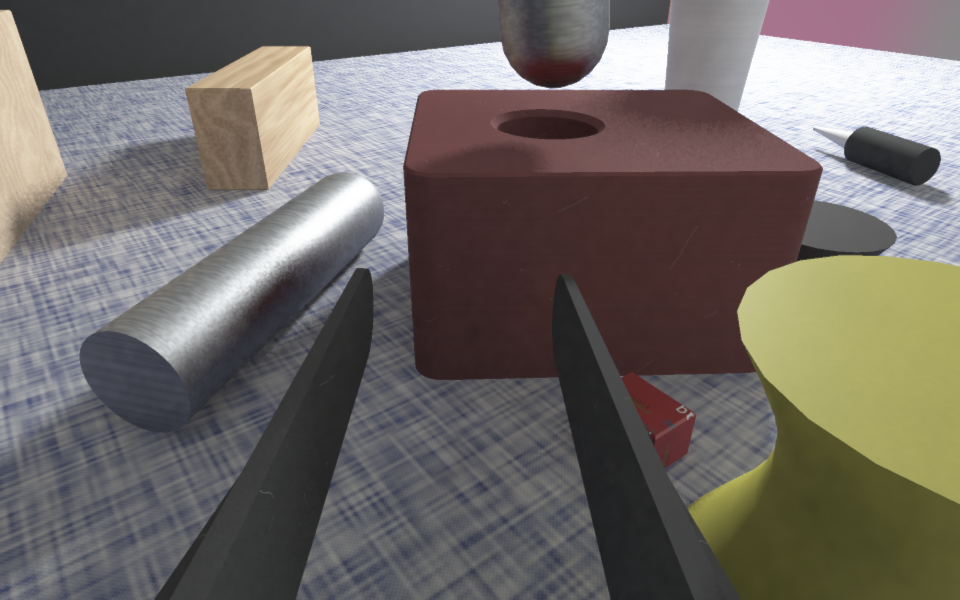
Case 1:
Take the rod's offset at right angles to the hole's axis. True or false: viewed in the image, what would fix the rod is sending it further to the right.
False

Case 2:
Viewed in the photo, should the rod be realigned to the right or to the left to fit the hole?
Left

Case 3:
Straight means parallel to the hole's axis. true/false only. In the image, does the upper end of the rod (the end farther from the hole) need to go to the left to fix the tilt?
false

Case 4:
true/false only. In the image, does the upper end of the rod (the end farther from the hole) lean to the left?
true

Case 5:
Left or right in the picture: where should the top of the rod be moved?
Right

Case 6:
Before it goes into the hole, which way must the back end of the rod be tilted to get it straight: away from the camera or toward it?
The back end must be tilted 2° away from the camera.

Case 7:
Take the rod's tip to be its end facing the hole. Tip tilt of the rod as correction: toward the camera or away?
As correction, the tip should be tilted 2° toward the camera.
